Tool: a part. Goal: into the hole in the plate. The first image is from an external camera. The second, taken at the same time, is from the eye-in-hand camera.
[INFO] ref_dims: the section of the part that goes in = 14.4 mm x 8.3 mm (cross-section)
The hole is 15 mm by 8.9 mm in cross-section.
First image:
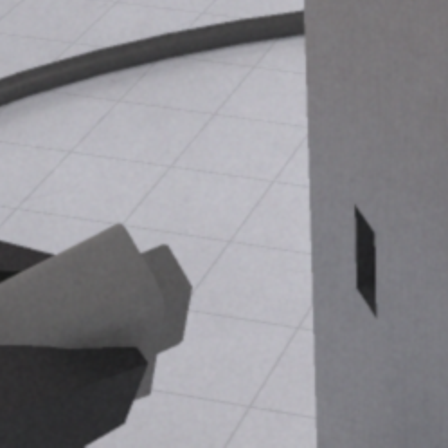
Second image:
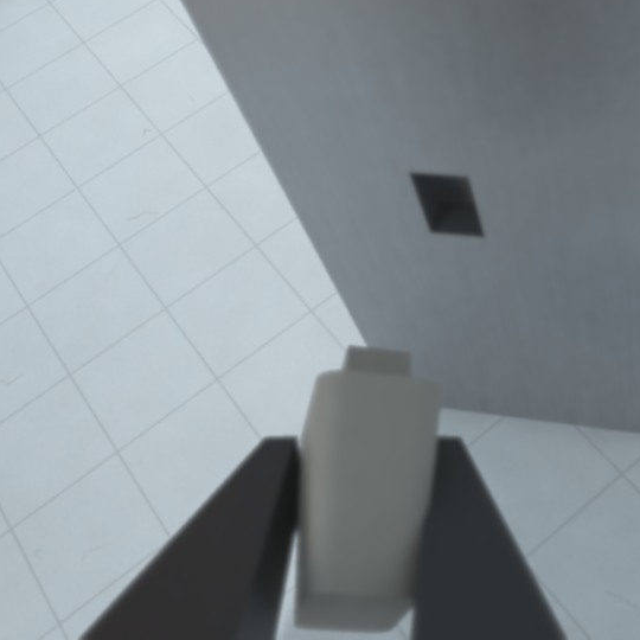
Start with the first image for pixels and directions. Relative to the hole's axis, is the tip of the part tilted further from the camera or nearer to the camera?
further
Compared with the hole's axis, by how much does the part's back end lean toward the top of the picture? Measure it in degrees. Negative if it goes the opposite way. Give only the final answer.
-8.5
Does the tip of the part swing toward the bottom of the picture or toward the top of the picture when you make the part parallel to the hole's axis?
down
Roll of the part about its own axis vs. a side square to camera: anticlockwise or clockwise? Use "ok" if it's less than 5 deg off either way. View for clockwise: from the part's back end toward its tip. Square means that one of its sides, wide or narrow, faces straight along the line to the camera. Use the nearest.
anticlockwise
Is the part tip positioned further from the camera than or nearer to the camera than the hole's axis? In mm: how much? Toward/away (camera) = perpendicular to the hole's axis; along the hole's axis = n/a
further, 3 mm
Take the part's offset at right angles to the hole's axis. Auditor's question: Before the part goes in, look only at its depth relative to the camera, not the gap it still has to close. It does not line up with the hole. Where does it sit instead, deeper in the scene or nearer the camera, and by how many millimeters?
Deeper in the scene, 3 mm
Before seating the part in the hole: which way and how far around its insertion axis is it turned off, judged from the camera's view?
clockwise 24.0°
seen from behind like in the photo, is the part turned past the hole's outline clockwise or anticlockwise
clockwise
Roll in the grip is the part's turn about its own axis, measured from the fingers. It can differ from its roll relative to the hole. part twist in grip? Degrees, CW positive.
+15.8°
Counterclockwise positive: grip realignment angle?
+15.8°
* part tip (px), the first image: (175, 292)
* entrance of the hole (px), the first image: (365, 261)
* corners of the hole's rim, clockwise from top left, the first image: (354, 203), (375, 233), (376, 319), (356, 287)
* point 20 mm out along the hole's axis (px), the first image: (236, 293)
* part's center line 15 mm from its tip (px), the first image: (79, 333)
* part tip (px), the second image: (371, 370)
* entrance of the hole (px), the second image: (448, 206)
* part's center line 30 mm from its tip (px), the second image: (353, 599)
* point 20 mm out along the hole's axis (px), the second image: (414, 321)
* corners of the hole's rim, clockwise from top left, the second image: (408, 172), (468, 176), (485, 237), (430, 232)
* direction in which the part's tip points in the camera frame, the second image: [0.00, -0.86, 0.50]
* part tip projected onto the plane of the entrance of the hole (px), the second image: (422, 204)
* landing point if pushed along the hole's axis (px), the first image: (356, 248)
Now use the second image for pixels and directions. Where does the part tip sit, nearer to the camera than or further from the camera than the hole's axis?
further
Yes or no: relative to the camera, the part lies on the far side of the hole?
Yes
